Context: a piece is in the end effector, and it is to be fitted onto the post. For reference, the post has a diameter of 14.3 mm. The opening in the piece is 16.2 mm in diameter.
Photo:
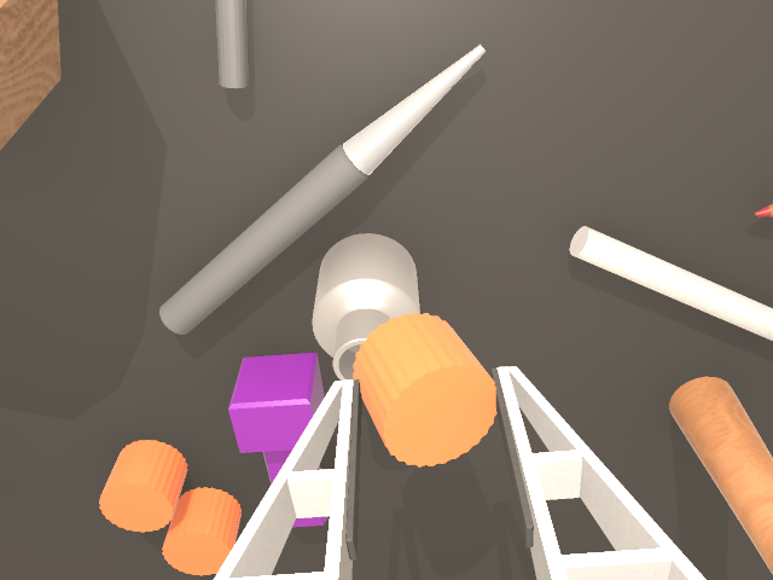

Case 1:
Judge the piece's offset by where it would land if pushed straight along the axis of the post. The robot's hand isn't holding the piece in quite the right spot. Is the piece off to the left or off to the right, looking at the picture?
It's off to the right.

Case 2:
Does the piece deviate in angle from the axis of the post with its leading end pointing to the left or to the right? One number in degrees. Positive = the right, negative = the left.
-18.7

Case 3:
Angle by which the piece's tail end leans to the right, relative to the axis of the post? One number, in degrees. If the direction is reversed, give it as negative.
18.7

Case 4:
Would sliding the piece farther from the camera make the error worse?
No

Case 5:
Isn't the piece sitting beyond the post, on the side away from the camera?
No

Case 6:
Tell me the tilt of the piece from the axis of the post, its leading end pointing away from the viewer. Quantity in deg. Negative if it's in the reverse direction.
2.0

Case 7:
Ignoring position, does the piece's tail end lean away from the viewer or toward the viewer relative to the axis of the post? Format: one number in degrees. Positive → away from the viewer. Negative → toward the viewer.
-2.0
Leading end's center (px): (406, 361)
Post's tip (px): (365, 365)
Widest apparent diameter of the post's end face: 65 px
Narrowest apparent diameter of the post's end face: 51 px
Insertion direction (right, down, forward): [-0.01, -0.53, 0.85]
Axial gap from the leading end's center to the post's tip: 12.4 mm
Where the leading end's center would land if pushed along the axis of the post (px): (404, 324)
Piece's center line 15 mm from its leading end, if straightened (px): (409, 414)
